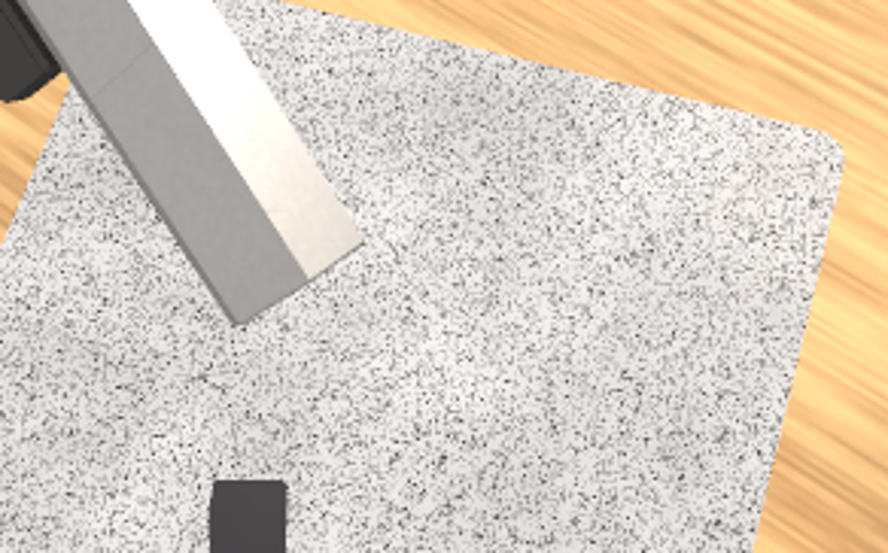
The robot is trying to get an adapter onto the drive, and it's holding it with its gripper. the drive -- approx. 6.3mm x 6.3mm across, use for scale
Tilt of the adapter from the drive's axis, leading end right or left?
Right
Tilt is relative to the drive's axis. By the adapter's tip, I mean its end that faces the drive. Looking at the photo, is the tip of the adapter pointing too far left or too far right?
It's pointing too far right.
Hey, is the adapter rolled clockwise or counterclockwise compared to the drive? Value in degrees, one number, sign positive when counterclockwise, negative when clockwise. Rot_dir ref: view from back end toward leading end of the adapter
-16.3
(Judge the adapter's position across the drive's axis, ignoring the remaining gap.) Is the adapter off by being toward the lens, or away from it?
Away from the lens, 9.0 mm.
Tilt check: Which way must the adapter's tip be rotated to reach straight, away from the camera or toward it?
The tip must be rotated 10.8° away from the camera.
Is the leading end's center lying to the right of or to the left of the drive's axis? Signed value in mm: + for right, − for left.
4.2
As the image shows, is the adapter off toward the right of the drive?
Yes
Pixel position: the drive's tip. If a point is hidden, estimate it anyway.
[248, 495]
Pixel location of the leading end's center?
[297, 285]
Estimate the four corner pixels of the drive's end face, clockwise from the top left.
[213, 479], [286, 480], [285, 511], [208, 511]
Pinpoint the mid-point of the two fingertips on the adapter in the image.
[122, 16]
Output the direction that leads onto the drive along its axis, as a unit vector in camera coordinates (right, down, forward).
[-0.01, 0.95, 0.30]
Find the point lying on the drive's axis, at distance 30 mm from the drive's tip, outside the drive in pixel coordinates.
[246, 135]
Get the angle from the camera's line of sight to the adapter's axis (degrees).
86.8°
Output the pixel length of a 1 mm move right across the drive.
11.9
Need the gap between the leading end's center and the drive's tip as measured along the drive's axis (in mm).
15.9 mm
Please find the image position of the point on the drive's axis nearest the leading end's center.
[247, 312]
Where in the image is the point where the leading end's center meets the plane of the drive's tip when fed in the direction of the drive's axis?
[296, 454]
